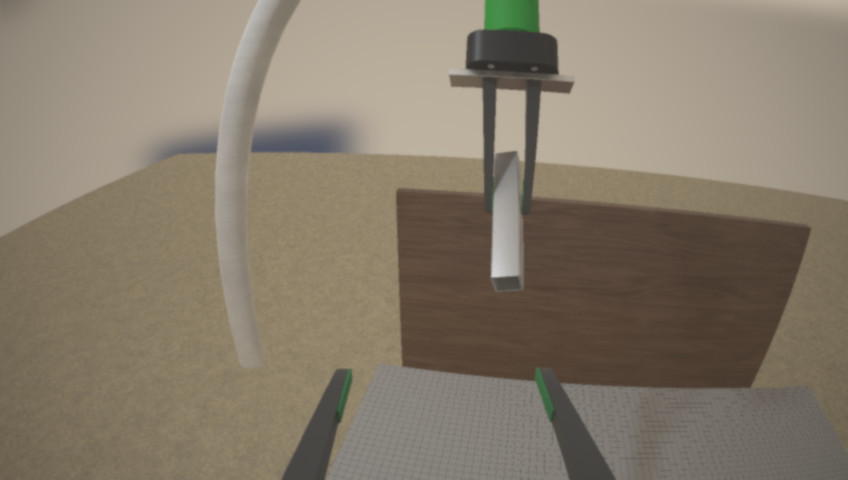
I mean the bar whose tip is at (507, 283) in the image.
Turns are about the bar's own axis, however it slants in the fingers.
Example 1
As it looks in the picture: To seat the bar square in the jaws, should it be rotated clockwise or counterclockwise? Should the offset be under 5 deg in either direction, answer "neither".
clockwise
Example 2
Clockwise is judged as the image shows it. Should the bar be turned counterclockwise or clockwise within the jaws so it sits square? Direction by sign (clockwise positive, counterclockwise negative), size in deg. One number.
14
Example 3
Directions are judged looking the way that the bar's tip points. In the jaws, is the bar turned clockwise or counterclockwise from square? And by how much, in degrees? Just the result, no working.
clockwise, 14 deg
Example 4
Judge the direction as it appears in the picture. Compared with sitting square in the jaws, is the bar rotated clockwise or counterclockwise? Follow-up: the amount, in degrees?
counterclockwise, 14 deg
